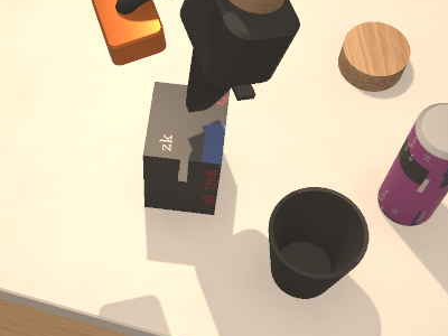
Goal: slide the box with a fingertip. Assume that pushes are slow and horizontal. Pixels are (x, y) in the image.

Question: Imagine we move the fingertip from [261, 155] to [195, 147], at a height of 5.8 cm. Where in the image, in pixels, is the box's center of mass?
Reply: [185, 150]

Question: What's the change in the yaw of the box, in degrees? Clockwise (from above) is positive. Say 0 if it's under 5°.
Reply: 0
